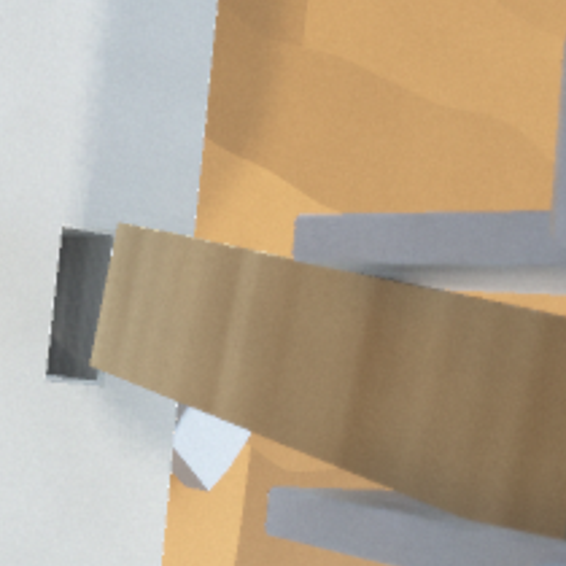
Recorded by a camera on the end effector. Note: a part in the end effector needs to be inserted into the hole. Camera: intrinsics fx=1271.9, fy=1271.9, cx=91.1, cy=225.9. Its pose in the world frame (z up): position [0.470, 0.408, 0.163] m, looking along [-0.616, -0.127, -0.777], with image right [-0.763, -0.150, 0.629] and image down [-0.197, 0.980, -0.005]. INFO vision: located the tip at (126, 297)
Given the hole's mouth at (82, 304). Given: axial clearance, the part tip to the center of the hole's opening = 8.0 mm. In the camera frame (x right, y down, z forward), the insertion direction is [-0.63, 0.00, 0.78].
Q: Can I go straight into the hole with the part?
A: No. Swing the part's tail end 7.6° up in the image and 7.1° away from the camera, pivoting on its tip. Move the part 1.1 mm down in the image and 0.7 mm away from the camera. Then push it straight in.

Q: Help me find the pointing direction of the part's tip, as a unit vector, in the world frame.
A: [-0.11, -0.15, -0.98]

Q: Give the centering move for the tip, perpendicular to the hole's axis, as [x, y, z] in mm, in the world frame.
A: [-0.8, 1.0, 0.0]

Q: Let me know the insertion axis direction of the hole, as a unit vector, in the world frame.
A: [0.00, 0.00, -1.00]

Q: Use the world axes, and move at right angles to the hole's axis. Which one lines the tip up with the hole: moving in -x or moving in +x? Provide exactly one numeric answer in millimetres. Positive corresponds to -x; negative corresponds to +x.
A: +0.8

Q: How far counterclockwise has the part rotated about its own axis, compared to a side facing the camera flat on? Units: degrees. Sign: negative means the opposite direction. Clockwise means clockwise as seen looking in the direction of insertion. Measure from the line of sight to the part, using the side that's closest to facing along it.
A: +6.9

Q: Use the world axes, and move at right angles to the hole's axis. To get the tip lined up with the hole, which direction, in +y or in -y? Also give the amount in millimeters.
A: +y, 1.0 mm

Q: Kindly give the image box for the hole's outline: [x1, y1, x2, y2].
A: [48, 226, 115, 381]

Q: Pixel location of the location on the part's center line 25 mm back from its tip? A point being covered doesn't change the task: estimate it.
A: (283, 345)

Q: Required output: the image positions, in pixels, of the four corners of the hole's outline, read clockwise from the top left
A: (65, 226), (115, 235), (100, 381), (48, 377)

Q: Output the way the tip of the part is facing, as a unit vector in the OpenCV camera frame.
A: [-0.51, -0.12, 0.85]

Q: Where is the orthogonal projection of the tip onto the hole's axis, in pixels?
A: (131, 308)

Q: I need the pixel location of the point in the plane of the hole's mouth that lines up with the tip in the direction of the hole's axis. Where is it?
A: (78, 294)
